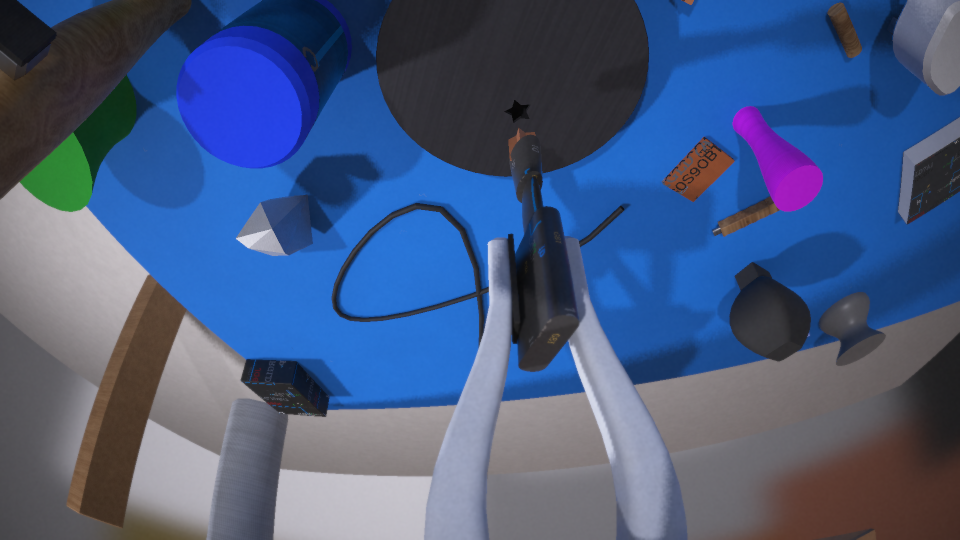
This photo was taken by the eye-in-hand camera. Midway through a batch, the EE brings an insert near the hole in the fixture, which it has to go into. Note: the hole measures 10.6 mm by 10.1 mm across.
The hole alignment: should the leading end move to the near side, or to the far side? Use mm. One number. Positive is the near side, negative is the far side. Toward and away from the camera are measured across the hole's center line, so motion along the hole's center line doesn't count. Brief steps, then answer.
Leading end at (522, 139), hole at (518, 111)
Gap along the axis ≈ 23.4 mm
Pushed straight in, it lands at (517, 105)
Its miss has a component of 6.0 px to the near side
Scale that way ≈ 2.27 px/mm
Offset = 6.0 / 2.27 = 2.6 mm
Final answer: -2.6

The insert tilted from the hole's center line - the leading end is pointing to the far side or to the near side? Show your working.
Leading end at (522, 139)
50 mm back along its center line: (536, 241)
If it were straight, that would be at (538, 251)
The difference has a component of 10.1 px to the near side
At about 2.76 px/mm, that's 10.1 / 2.76 = 3.7 mm
Its rear end leans asin(3.7 / 50) = 4° that way, so its leading end points to the far side
Final answer: far side

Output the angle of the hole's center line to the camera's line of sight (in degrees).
30 degrees
